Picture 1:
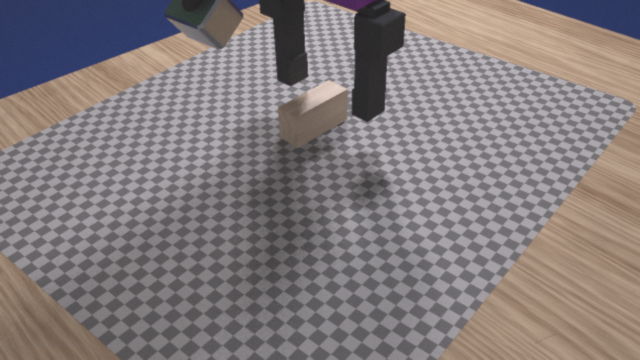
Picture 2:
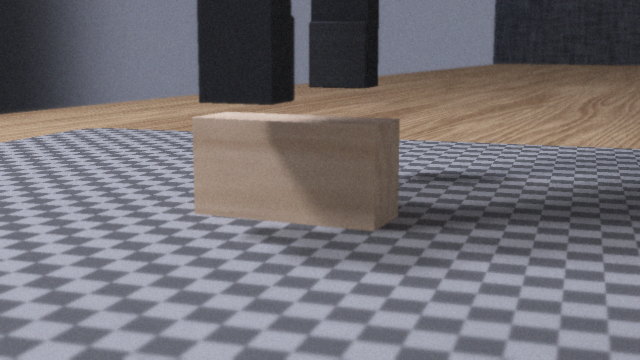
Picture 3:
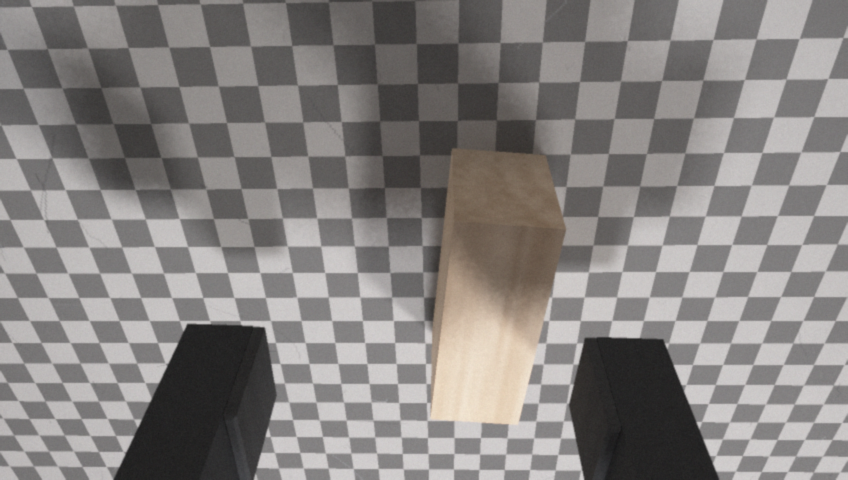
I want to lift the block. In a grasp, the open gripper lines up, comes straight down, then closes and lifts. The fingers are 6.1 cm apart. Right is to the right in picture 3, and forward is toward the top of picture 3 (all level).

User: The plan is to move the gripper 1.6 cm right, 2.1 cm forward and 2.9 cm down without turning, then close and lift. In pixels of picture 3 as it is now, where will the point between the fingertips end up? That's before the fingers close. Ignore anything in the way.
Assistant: (501, 199)

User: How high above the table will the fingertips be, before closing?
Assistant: 0.5 cm

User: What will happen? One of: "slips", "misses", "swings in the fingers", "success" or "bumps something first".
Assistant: success
